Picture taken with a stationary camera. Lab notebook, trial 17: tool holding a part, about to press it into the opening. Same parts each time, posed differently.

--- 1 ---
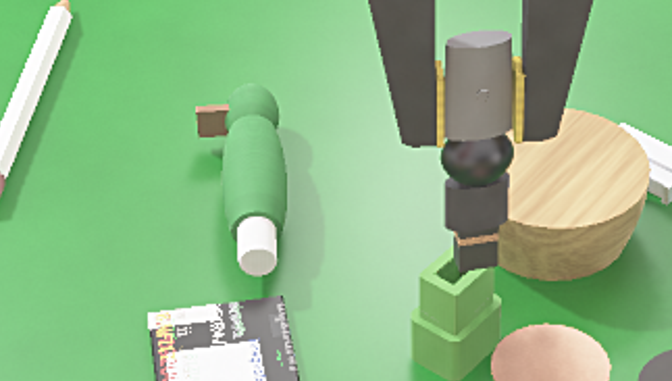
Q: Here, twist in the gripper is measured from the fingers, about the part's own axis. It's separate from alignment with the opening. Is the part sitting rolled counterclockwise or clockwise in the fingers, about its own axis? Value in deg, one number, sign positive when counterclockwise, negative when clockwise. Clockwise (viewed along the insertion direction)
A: 9
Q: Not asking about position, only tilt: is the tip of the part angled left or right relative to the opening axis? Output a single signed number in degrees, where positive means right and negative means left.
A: 1
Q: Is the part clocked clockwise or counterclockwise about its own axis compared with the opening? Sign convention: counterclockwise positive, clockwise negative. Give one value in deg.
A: -38
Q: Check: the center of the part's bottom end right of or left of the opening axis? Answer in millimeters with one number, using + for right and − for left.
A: 4.4
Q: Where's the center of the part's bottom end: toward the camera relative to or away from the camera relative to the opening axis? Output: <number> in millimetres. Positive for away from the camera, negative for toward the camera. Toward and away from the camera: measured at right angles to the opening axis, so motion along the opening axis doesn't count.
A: -3.9
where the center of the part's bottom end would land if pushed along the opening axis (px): [475, 279]
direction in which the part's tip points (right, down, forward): [0.04, 0.77, 0.64]
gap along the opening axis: 5.1 mm

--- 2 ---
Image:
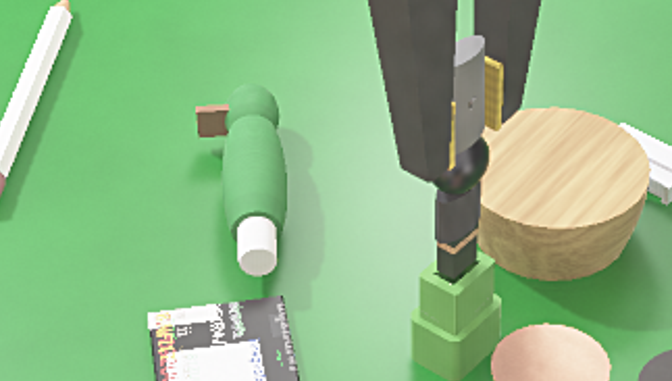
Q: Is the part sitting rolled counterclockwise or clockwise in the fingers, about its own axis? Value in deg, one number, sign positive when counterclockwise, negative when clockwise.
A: 0
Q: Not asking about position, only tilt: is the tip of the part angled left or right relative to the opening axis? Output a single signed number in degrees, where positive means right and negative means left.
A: 0
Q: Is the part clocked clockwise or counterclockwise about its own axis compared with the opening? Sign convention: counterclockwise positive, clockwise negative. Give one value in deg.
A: 0
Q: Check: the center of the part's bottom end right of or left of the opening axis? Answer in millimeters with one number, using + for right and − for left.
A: 0.0
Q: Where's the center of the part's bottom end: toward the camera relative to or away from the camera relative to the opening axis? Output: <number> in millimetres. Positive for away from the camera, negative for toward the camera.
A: 0.0
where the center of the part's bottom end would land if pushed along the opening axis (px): [457, 267]
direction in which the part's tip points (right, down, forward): [0.03, 0.74, 0.67]
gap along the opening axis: 0.9 mm

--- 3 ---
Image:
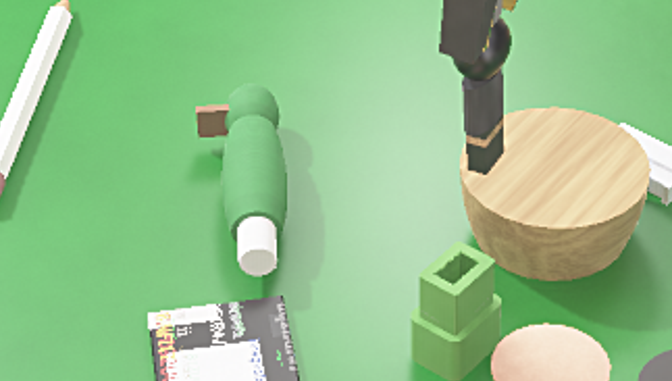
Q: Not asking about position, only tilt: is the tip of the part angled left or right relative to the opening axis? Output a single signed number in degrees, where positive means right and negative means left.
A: 3
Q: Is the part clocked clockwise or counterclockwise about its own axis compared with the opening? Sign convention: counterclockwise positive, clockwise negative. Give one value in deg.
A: 11
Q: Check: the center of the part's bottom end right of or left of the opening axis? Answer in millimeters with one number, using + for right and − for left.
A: 6.1
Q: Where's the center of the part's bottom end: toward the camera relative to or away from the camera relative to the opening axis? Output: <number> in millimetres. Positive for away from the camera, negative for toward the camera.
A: 5.3
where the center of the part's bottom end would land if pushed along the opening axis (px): [482, 253]
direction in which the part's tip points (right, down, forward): [0.08, 0.77, 0.64]
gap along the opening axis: 28.5 mm

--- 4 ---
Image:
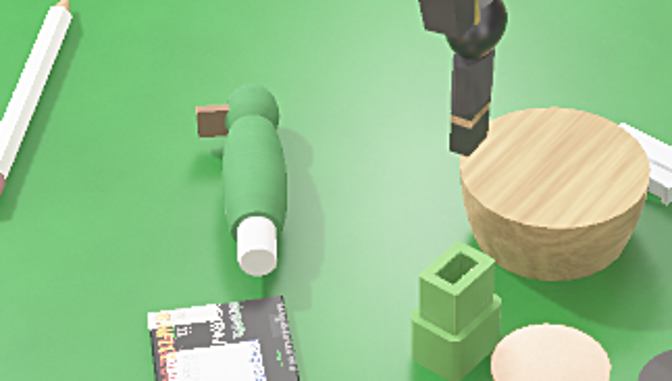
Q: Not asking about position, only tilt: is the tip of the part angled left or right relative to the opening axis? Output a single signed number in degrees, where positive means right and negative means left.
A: -2
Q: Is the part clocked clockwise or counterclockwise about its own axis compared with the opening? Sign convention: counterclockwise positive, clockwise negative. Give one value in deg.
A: 9
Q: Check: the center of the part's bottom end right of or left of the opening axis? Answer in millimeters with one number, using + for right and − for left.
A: 2.0
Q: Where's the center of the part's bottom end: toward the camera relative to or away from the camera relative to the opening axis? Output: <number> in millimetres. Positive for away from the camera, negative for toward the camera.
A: -1.4
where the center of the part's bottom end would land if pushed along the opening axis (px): [465, 271]
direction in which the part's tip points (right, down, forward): [0.00, 0.77, 0.64]
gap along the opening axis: 38.9 mm

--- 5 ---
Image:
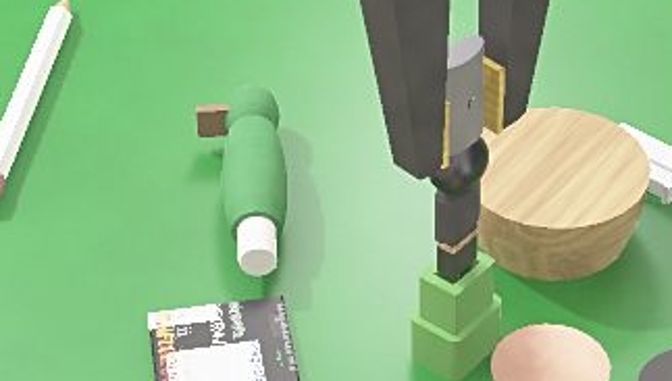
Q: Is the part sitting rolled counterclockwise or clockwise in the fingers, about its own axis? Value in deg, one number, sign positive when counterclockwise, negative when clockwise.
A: 7
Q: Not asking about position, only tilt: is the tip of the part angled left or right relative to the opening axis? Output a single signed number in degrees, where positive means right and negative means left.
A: 0
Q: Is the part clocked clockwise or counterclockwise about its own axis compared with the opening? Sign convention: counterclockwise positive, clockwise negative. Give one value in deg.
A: 0
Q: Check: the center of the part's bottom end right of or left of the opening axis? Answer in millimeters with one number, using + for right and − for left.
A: 0.0
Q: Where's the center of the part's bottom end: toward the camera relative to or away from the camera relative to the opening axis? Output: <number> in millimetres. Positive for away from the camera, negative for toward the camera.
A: 0.0
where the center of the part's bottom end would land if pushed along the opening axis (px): [456, 267]
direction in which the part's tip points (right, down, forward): [0.03, 0.74, 0.68]
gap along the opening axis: 0.9 mm

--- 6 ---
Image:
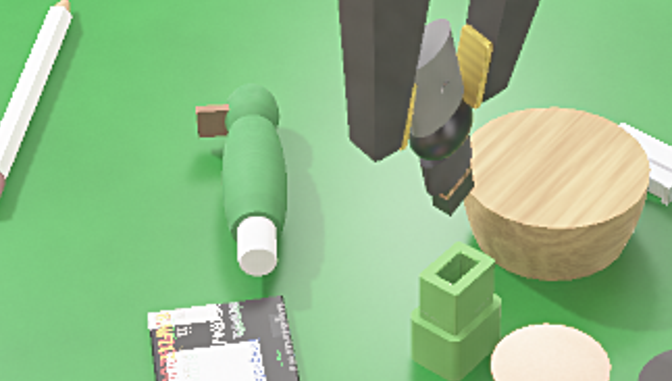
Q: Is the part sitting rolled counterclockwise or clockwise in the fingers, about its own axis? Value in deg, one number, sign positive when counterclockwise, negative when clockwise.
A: 11
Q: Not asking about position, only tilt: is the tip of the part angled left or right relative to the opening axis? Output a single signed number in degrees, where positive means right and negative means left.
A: 6
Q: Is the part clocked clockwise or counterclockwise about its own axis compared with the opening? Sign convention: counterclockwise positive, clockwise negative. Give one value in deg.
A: 0
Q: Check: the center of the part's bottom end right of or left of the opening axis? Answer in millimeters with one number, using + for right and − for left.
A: -1.0
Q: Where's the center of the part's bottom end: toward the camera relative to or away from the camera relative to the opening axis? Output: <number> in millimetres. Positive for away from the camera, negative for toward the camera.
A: -1.1
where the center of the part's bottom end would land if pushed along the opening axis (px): [452, 270]
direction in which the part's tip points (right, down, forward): [0.15, 0.45, 0.88]
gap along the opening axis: 23.0 mm

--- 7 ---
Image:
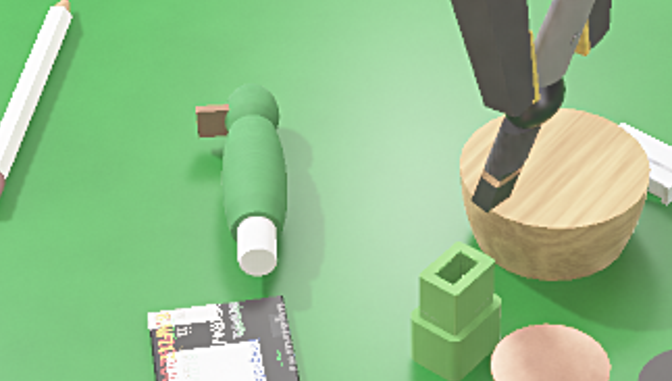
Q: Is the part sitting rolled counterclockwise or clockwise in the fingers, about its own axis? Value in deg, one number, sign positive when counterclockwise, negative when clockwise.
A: -2
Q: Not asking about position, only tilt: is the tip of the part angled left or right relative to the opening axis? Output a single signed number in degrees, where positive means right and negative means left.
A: -16
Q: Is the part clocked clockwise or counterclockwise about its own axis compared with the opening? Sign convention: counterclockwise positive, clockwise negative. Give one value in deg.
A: 0
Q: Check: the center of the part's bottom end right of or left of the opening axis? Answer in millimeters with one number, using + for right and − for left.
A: 7.3
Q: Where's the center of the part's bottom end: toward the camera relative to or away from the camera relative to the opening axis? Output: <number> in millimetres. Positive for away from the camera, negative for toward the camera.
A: 1.1
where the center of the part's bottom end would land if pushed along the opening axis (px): [487, 265]
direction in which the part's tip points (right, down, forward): [-0.25, 0.70, 0.67]
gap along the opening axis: 20.7 mm

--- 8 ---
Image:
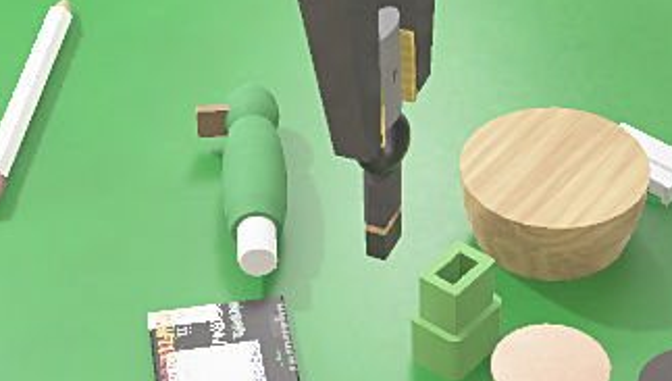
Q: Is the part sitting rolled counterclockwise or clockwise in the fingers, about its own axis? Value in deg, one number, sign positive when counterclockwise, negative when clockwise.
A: 0
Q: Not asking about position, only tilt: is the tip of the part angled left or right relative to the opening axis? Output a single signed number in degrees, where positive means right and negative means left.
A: 0
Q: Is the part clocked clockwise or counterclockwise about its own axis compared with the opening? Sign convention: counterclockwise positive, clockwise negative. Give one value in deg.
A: 16
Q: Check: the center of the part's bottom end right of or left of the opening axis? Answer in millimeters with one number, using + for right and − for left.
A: -17.3
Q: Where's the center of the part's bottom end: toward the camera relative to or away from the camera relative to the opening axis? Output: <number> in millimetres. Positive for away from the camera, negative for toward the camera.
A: -4.7
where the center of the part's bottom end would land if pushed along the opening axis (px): [384, 281]
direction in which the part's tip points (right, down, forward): [0.03, 0.74, 0.67]
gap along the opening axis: 11.0 mm
